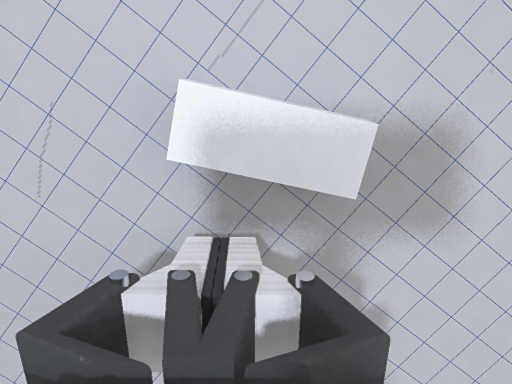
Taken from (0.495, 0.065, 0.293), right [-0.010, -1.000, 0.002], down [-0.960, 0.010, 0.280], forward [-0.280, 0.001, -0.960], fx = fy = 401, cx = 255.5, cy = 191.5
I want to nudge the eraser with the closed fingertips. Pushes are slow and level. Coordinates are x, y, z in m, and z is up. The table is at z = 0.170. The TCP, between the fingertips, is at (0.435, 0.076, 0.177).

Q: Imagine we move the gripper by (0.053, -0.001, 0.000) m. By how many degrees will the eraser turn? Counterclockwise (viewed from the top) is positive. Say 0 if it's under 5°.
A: -48
